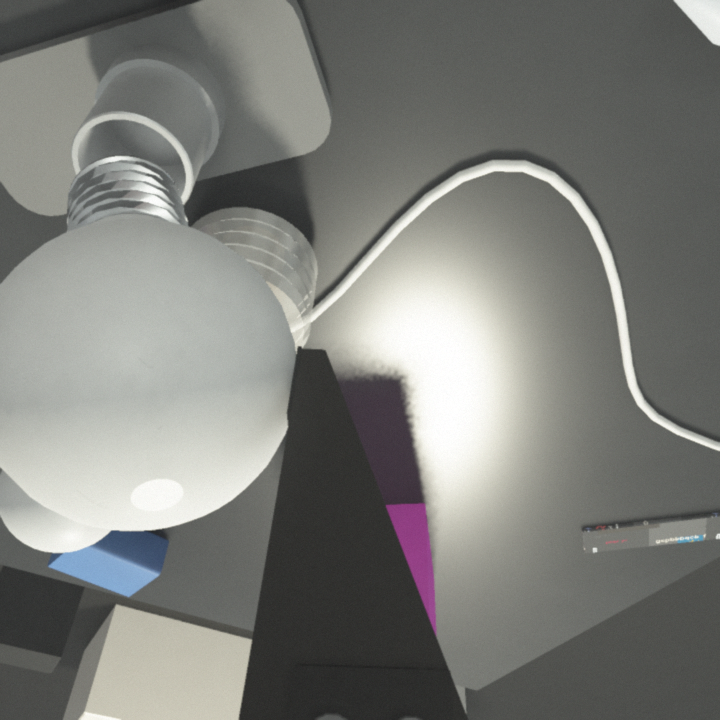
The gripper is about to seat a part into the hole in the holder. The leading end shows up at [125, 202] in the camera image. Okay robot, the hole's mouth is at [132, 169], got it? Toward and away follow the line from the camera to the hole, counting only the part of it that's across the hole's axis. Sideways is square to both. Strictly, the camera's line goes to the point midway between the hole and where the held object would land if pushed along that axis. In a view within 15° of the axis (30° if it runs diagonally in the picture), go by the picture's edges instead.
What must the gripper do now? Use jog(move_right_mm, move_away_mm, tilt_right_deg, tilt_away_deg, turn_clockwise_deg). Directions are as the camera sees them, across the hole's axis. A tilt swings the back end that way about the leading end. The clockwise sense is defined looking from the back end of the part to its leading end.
jog(-2.1, 5.4, -15, 11, 0)

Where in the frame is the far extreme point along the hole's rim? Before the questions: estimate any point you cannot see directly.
[113, 207]

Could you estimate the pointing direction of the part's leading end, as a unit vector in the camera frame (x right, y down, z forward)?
[-0.28, -0.67, 0.69]

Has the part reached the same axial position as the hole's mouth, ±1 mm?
no

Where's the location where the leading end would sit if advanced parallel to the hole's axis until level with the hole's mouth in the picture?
[147, 158]

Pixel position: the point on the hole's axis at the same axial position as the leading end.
[109, 214]

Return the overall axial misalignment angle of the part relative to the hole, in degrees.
18

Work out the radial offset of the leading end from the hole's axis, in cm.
0.6
